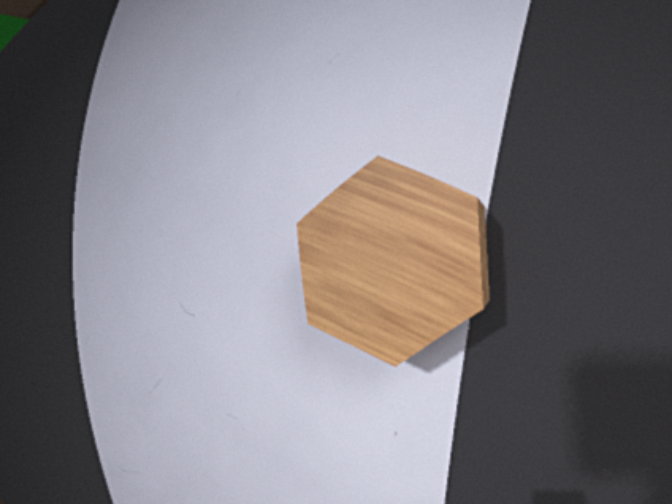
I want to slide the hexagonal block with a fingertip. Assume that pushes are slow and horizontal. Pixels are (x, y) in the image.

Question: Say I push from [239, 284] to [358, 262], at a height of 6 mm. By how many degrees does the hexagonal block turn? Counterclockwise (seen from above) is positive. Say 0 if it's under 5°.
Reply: 0
